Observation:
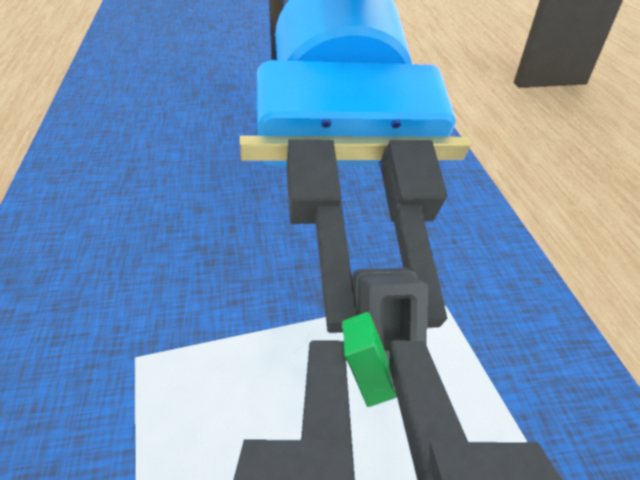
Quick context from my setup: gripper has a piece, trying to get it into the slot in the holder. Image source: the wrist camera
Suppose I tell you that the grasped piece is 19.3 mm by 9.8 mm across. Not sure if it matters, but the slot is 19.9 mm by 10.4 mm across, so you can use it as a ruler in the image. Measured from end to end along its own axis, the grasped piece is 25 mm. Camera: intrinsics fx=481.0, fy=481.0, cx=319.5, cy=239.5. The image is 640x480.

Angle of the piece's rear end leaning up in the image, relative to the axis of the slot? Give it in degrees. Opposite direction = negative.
-7
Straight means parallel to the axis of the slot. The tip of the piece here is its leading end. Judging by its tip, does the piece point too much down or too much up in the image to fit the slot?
up
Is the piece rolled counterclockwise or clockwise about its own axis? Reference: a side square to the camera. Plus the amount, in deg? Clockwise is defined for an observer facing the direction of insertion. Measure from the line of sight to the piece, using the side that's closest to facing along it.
Counterclockwise, 12°
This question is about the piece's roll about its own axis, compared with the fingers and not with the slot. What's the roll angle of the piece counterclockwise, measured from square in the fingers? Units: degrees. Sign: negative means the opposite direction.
22
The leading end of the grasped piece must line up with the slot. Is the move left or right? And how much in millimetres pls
Right, 15.2 mm
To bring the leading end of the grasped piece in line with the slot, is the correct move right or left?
Right
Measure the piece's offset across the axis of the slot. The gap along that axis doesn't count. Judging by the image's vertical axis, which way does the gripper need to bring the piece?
Up
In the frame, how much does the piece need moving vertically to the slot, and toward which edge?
1.1 mm, toward the top edge
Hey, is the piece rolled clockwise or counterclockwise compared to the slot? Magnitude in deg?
Counterclockwise, 22°
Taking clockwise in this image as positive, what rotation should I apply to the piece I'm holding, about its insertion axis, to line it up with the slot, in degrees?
+22°
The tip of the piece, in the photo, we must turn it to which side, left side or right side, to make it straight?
left
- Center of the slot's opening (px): [398, 326]
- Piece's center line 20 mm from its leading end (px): [369, 369]
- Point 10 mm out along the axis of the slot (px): [407, 334]
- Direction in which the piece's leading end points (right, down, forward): [0.02, -0.25, 0.97]
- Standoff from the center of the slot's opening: 10.6 mm
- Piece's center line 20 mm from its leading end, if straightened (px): [380, 361]
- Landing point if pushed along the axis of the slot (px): [358, 330]
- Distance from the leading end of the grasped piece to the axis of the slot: 15.2 mm
